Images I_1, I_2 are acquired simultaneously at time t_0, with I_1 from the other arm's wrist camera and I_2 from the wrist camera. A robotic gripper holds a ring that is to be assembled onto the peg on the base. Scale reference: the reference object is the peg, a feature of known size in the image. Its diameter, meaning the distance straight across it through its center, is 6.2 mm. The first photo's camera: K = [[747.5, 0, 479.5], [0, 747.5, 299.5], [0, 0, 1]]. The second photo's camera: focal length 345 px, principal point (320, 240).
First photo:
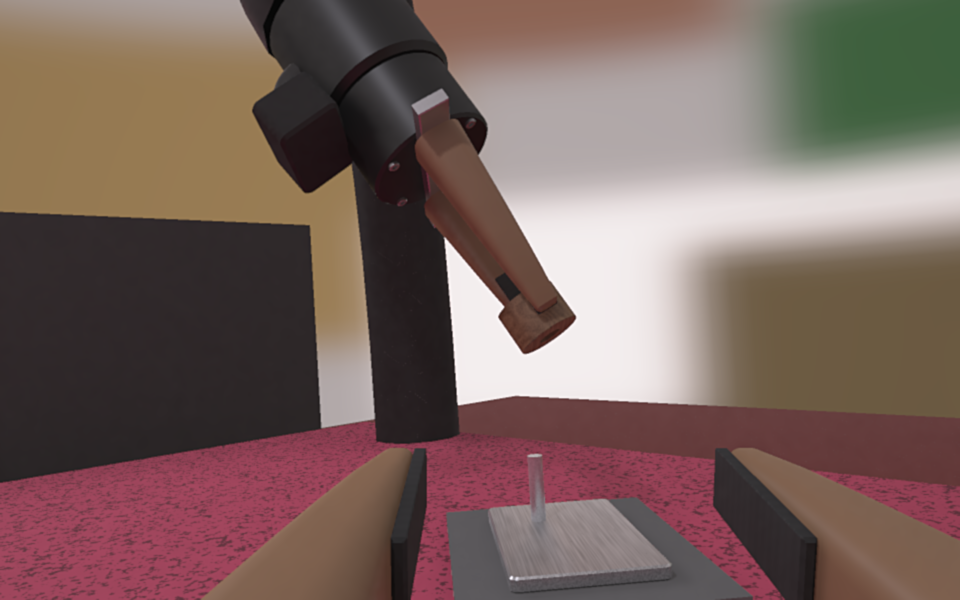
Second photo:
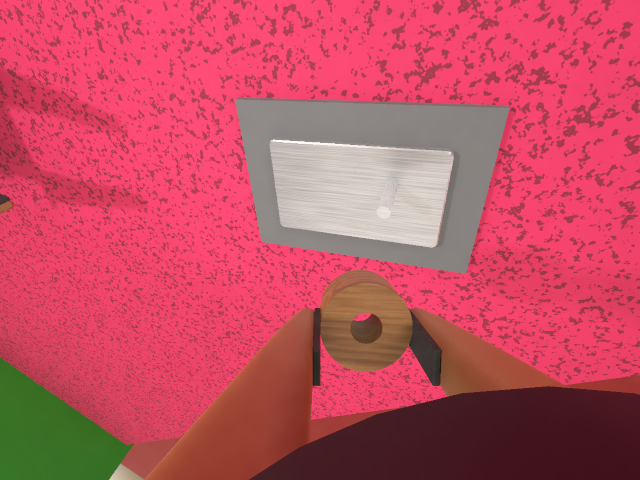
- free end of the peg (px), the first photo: (534, 455)
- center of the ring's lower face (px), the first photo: (549, 335)
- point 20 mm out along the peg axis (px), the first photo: (531, 407)
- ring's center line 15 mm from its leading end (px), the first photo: (530, 307)
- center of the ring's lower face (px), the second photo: (359, 307)
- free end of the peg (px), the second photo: (383, 212)
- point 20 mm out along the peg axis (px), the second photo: (375, 237)
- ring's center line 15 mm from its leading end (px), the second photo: (364, 323)
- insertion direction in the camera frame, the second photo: [0.30, -0.57, 0.76]
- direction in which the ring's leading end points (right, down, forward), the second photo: [0.00, -0.13, 0.99]
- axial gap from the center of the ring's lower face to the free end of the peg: 49.8 mm
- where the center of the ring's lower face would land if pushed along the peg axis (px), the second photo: (382, 230)
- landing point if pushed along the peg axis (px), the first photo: (557, 453)
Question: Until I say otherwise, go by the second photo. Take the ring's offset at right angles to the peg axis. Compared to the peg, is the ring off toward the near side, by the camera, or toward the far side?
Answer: Toward the far side, 9.5 mm.
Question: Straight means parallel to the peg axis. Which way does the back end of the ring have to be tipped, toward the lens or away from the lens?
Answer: Away from the lens
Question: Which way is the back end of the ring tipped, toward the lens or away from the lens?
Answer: Toward the lens
